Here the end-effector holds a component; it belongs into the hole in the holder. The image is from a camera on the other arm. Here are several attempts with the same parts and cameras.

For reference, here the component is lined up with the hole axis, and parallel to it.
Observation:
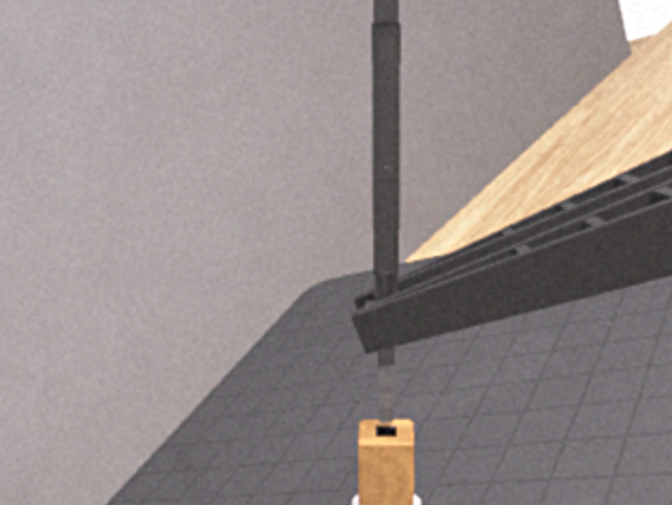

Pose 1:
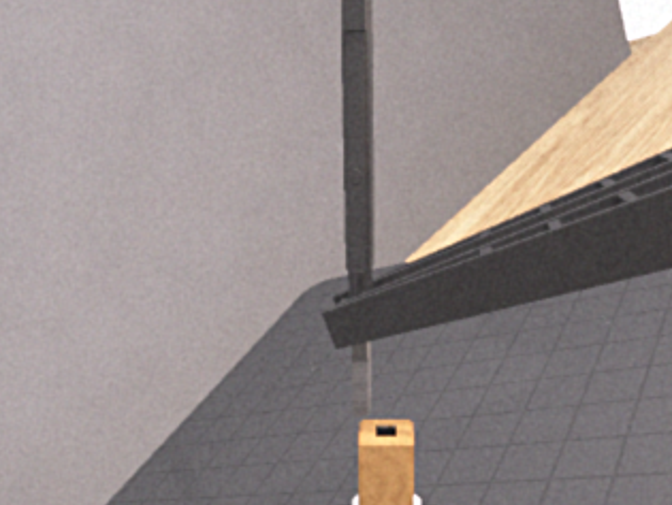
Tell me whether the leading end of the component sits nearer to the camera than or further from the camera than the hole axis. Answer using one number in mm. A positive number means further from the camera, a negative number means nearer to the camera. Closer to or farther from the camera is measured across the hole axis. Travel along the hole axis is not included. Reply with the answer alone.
4.6
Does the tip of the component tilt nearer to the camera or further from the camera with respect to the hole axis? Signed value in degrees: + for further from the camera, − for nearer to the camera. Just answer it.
0
